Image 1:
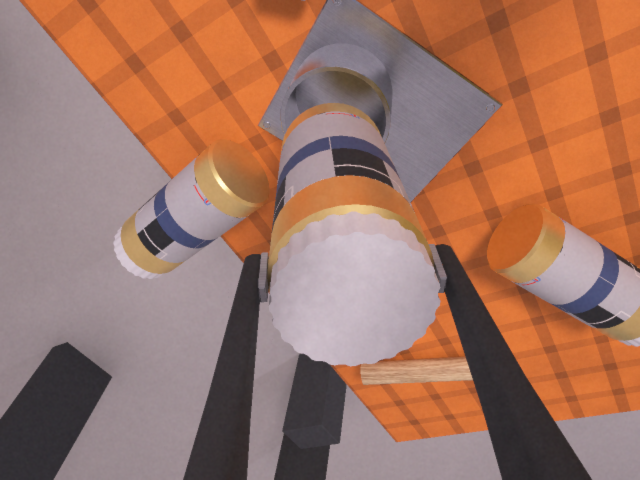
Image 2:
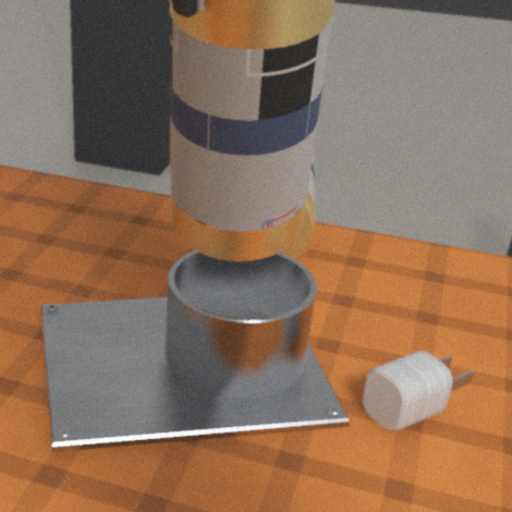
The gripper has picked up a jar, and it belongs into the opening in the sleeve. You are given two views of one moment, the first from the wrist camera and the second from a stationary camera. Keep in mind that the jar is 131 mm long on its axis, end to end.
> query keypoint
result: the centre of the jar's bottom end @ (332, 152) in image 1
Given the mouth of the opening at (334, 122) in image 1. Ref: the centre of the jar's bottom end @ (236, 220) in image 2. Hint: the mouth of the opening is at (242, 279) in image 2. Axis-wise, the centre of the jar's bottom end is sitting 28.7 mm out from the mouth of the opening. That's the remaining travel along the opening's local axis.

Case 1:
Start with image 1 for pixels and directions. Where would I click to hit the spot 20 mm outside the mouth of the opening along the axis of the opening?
(330, 137)
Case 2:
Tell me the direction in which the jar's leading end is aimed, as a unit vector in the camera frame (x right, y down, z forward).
[-0.03, -0.53, 0.85]
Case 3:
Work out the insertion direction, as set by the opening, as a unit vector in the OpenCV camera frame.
[0.15, -0.63, 0.76]
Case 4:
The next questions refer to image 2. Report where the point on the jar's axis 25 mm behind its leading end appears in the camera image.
(239, 172)
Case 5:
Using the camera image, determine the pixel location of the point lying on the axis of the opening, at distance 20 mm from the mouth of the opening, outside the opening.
(246, 240)
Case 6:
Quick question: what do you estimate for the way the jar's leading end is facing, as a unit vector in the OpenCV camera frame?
[0.03, 0.68, 0.73]
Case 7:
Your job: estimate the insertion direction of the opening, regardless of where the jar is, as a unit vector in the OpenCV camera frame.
[-0.02, 0.82, 0.57]
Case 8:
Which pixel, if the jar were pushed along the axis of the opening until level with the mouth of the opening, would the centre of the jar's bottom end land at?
(231, 277)
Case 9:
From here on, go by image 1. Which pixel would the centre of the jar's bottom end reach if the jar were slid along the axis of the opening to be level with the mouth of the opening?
(338, 129)
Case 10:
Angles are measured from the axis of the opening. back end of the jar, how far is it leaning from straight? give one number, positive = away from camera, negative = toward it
-10°
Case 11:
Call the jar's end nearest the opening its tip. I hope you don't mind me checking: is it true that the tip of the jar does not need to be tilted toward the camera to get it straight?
No
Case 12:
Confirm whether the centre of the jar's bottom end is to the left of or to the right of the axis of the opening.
right
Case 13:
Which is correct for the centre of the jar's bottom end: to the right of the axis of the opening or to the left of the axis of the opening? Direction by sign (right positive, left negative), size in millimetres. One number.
3.2
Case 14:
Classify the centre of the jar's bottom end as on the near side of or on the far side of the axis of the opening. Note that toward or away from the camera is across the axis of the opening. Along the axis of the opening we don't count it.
far side
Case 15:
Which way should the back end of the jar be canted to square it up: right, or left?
It should be canted left.
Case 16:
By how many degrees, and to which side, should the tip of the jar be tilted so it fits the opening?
8° to the right
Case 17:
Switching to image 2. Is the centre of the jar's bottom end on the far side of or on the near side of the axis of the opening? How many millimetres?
far side, 1.5 mm
